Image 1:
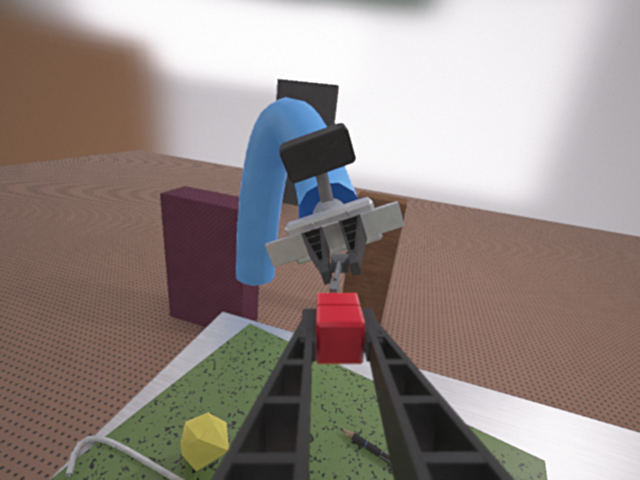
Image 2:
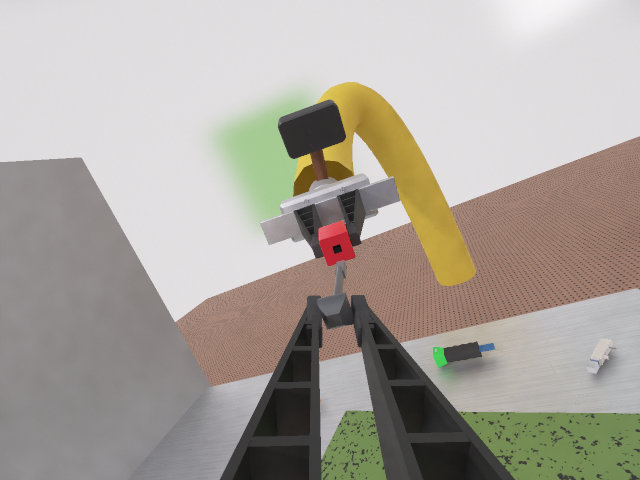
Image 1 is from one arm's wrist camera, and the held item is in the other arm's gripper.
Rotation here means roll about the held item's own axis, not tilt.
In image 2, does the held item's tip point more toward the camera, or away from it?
away

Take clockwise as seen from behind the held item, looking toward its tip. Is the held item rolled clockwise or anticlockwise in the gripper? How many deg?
anticlockwise, 17.8°
